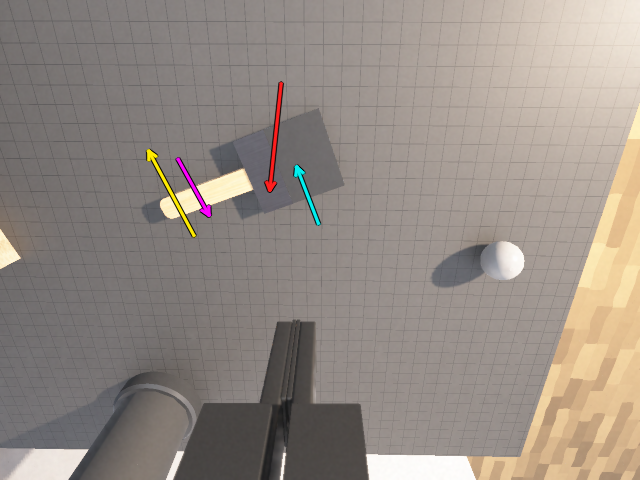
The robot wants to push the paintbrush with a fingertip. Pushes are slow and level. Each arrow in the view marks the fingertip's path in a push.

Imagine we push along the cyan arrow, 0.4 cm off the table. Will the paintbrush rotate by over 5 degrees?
Yes.
